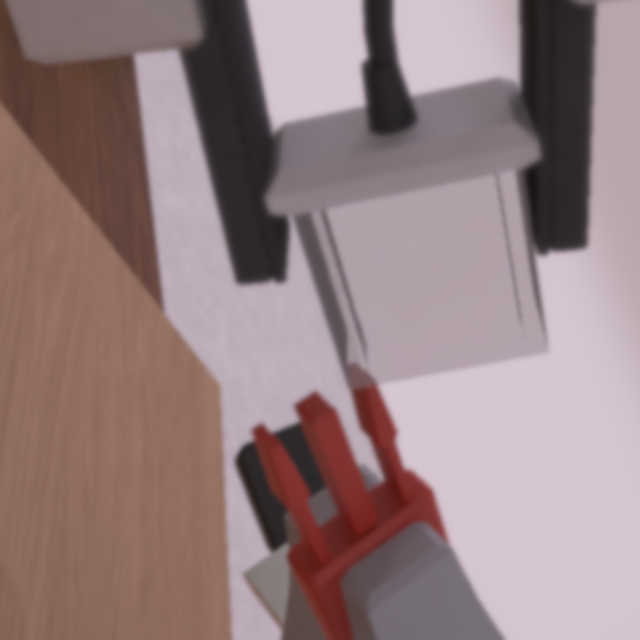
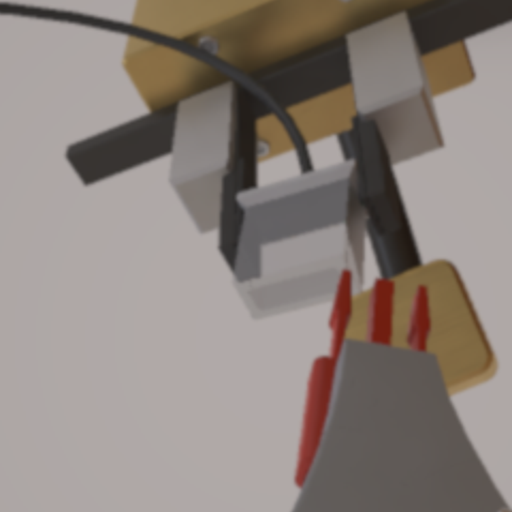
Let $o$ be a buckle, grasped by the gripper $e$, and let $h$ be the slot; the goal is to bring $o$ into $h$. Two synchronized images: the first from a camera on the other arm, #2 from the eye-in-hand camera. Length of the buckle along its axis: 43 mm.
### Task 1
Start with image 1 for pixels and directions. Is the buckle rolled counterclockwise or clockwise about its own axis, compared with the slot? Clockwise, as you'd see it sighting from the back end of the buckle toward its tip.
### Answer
clockwise

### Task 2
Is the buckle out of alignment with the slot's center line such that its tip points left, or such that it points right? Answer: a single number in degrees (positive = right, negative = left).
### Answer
-1

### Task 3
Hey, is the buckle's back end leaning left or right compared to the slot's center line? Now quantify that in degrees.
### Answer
right, 1°

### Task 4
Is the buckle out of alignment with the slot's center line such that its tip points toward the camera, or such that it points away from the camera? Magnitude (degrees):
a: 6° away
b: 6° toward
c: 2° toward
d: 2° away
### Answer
c

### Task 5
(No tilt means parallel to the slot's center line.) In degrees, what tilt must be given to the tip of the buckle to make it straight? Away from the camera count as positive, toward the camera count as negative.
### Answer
+2°

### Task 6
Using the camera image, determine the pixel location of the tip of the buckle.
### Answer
(313, 404)

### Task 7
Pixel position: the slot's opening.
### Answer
(444, 344)

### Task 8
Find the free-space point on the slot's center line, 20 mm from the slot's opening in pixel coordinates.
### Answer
(473, 468)

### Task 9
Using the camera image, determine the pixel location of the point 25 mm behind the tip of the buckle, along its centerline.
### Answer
(365, 536)

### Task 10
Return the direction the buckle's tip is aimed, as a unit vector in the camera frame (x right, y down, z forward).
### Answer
[-0.22, -0.75, -0.62]

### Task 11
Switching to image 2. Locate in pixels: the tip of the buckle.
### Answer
(382, 287)

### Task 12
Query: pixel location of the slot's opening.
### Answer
(296, 289)

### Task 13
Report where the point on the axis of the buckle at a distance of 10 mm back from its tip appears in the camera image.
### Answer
(379, 328)

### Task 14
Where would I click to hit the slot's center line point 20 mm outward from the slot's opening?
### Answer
(287, 372)

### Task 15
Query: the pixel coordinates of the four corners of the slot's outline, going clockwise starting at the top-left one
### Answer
(246, 290), (336, 266), (347, 289), (259, 311)

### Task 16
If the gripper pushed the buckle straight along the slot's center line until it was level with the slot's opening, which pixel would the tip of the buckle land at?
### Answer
(382, 267)

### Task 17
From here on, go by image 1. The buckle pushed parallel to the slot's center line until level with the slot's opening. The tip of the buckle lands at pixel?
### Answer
(301, 371)
